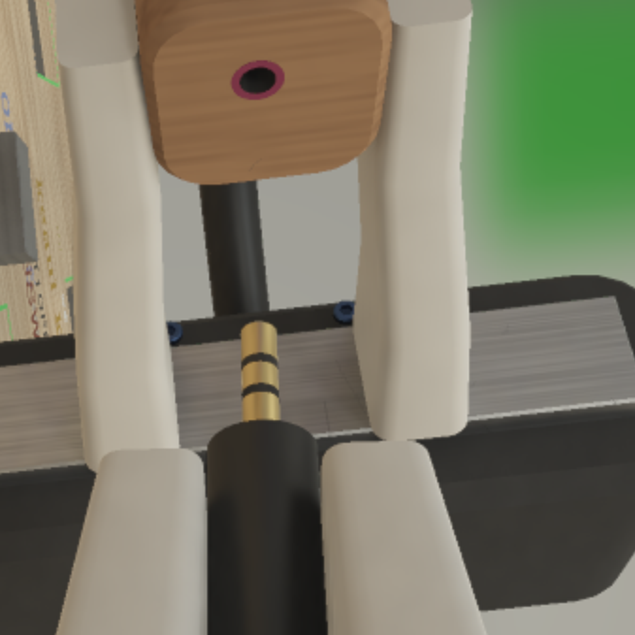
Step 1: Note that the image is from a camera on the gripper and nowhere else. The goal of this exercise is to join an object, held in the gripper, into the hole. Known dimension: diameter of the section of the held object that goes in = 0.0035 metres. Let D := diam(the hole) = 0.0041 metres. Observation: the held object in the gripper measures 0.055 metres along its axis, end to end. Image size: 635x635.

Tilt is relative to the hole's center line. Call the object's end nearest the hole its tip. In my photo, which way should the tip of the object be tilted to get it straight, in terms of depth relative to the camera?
Toward the camera

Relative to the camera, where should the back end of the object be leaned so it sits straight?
Away from the camera

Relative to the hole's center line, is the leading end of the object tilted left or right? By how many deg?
Right, 4°

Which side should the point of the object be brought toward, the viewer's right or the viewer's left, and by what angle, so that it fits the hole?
The viewer's left, 4°

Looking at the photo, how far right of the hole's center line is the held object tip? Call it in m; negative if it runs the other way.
-0.003

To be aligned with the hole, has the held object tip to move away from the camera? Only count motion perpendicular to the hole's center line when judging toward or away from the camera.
Yes

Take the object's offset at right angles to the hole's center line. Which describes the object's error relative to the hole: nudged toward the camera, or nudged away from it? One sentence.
It's nudged toward the camera.

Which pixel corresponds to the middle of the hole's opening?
(257, 80)

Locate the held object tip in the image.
(258, 329)

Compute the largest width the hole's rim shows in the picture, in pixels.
37 px

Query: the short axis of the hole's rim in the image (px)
26 px

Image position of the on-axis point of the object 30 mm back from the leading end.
(266, 609)

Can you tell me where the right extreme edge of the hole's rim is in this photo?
(276, 77)

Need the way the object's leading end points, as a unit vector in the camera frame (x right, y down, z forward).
[0.01, -0.87, 0.49]

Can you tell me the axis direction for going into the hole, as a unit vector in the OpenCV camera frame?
[-0.09, -0.93, 0.36]

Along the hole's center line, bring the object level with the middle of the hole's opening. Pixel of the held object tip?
(224, 68)
